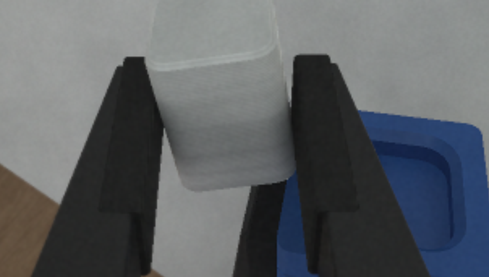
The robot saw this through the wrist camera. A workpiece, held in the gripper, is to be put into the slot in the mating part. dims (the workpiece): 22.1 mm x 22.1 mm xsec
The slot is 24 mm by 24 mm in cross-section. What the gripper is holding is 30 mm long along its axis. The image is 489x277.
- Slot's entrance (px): (386, 182)
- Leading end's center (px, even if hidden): (238, 146)
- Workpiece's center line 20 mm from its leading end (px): (220, 67)
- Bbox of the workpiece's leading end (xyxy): [184, 105, 294, 193]
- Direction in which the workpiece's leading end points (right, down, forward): [0.18, 0.82, 0.54]
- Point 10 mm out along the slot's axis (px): (392, 144)
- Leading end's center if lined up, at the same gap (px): (387, 173)
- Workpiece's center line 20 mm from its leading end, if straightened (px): (235, 68)
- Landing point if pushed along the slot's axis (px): (238, 155)
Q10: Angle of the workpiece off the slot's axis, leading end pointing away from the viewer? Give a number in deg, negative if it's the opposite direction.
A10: -1
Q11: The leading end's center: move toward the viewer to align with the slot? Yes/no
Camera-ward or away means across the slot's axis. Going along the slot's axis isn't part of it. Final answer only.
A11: Yes
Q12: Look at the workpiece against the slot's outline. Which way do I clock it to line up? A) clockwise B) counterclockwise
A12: A
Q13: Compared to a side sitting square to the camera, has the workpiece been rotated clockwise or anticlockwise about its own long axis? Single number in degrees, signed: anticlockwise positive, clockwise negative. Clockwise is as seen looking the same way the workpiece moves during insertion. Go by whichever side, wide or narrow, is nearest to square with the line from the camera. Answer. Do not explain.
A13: -8
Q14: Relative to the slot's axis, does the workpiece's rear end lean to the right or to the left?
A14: Left
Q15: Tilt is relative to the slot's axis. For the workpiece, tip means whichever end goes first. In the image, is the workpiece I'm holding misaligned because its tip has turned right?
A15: Yes
